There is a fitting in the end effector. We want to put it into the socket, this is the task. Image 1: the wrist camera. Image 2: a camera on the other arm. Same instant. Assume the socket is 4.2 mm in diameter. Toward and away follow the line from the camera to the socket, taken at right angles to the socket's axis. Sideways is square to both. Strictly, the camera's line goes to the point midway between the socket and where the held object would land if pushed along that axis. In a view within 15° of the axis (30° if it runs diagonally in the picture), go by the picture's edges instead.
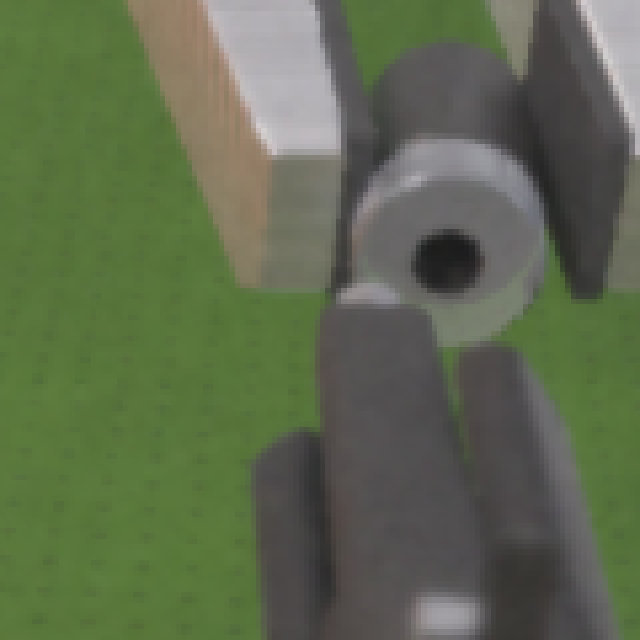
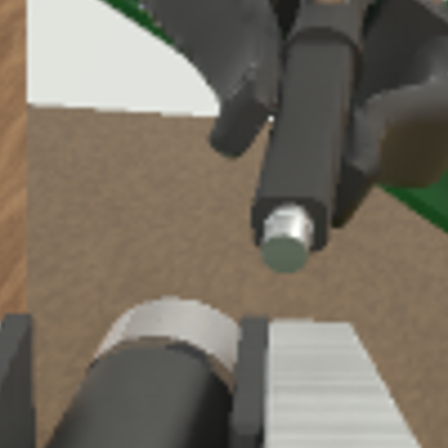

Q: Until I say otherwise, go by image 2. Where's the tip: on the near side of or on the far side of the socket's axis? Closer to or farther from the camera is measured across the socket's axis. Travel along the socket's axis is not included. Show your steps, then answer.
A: Image 2: tip at [284, 254], socket at [182, 370]
Image 1: tip at [367, 313], socket at [448, 263]
Let g be the gap along the axis, d the offset away from image 2's camera, and s the offset to the right in image 2
s ≈ 3.4 mm
In image 2 it looks 11.0 mm out along the axis: 0.53 g - 0.85 d + 0.02 s = 11.0
In image 1 it looks 2.5 mm out along the axis: 0.37 g + 0.9 d + 0.23 s = 2.5
Solving: g = 14.3 mm, d = -4.0 mm
=> Near side
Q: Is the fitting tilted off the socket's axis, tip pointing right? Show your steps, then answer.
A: Tip at [284, 254]
50 mm back along its center line: [331, 12]
If it were straight, that would be at [372, 36]
The difference has a component of 47.3 px left
At about 10.11 px/mm, that's 47.3 / 10.11 = 4.7 mm
Its tail end leans asin(4.7 / 50) = 5° that way, so its tip points right
=> Yes
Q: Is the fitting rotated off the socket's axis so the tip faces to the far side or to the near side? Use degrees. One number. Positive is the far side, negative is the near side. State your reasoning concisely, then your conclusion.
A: Tip at [284, 254]
50 mm back along its center line: [331, 12]
If it were straight, that would be at [372, 36]
The difference has a component of 5.3 px to the near side
At about 9.47 px/mm, that's 5.3 / 9.47 = 0.6 mm
Its tail end leans asin(0.6 / 50) = 1° that way, so its tip points to the far side
=> 1
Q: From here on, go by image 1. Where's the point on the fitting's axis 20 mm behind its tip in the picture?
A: [394, 468]
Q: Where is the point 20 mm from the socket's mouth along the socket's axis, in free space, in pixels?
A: [450, 407]
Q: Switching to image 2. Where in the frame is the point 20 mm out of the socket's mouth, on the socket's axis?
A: [239, 246]
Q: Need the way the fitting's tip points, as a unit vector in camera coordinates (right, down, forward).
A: [-0.06, 0.44, -0.90]
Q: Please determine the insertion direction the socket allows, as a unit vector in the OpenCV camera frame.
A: [-0.14, 0.40, -0.91]
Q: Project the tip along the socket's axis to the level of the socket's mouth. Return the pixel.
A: [247, 344]
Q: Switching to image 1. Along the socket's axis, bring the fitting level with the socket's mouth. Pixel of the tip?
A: [373, 218]
